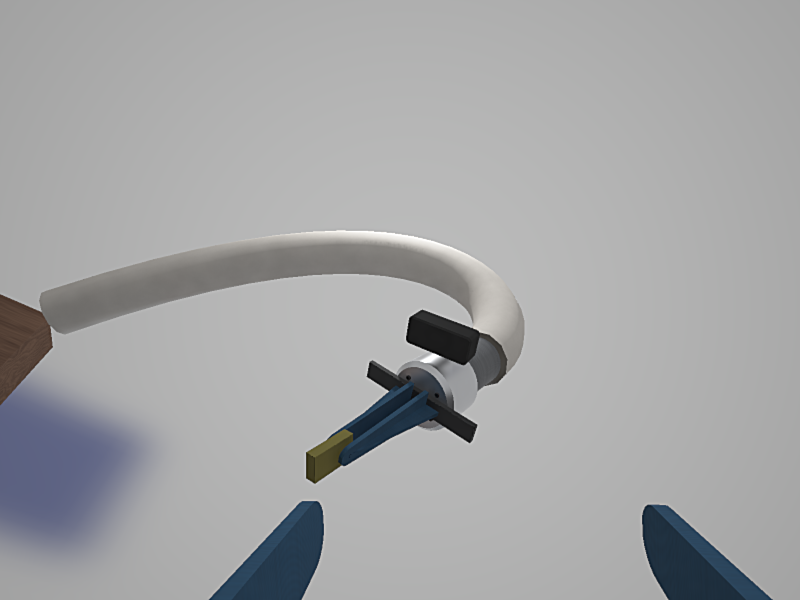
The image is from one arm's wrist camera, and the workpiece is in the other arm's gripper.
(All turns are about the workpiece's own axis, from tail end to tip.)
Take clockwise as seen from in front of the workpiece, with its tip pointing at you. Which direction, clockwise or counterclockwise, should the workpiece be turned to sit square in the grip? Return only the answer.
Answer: Clockwise
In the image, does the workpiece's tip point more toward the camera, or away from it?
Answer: Toward
